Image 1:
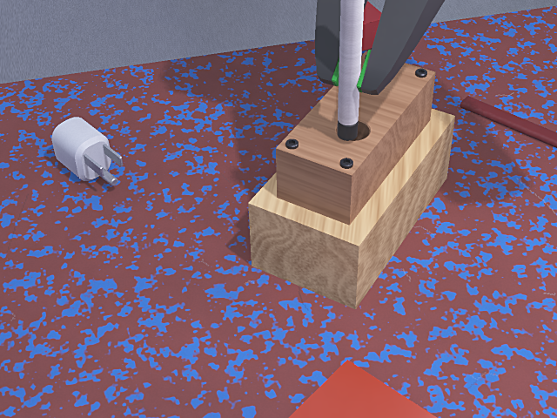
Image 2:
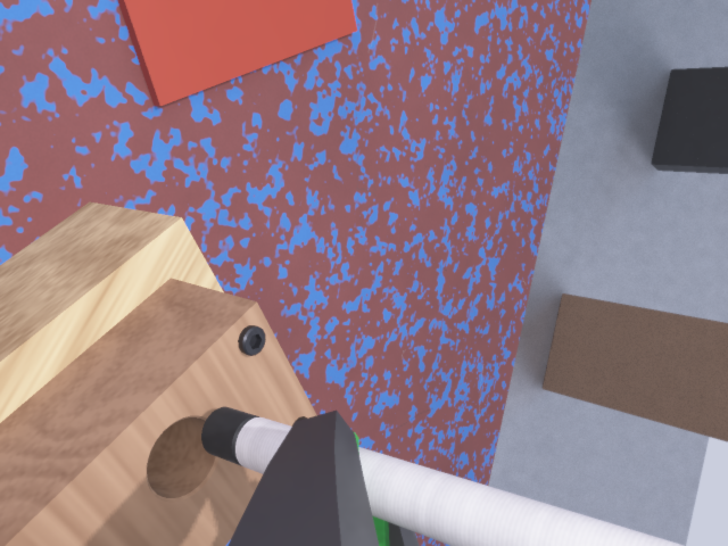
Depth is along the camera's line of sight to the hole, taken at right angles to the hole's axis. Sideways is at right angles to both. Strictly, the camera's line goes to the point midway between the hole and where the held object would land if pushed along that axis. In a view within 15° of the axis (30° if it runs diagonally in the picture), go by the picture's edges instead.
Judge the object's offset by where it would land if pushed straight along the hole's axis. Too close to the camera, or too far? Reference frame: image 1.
Too close.
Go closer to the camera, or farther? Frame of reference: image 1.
Farther.
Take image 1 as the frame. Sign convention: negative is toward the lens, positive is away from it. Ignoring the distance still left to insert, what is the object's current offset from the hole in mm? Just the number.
-7
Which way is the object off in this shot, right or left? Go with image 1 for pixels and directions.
It's off to the left.
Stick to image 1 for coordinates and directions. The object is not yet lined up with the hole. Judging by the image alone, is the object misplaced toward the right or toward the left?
Toward the left
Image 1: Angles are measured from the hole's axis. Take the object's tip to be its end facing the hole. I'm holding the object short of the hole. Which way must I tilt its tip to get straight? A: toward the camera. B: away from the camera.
A
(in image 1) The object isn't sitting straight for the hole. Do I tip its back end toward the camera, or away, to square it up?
Away
